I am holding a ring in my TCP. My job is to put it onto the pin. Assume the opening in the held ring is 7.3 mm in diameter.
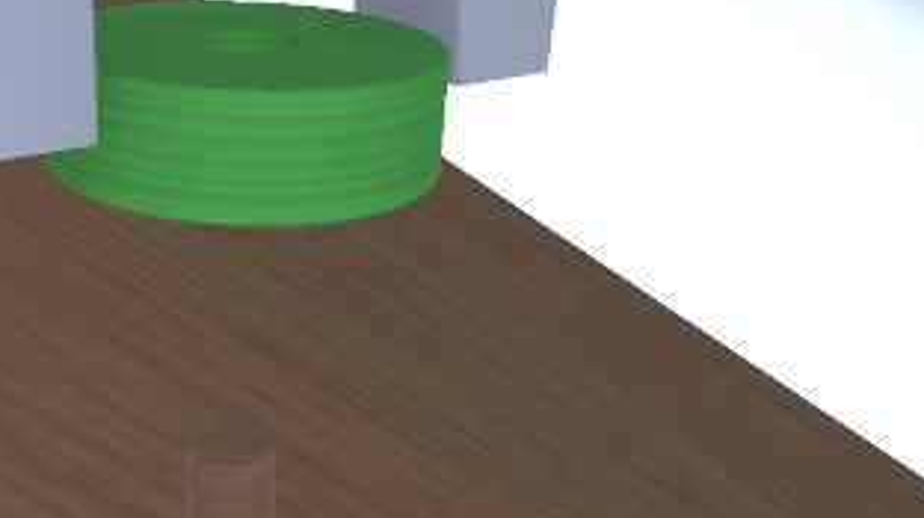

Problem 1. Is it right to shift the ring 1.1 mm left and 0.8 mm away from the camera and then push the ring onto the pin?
No. Swing the ring's tail end 2.6 deg left, pivoting on its leading end. Then make that move, and slide it straight on.
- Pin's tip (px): (230, 443)
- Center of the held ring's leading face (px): (243, 159)
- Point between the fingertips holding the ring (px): (241, 90)
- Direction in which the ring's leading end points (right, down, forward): [-0.05, 0.96, 0.27]
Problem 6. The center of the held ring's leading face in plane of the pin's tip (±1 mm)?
No
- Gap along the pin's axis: 22.4 mm
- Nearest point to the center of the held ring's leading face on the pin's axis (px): (227, 156)
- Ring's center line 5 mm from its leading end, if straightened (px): (242, 89)
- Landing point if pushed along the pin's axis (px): (245, 448)
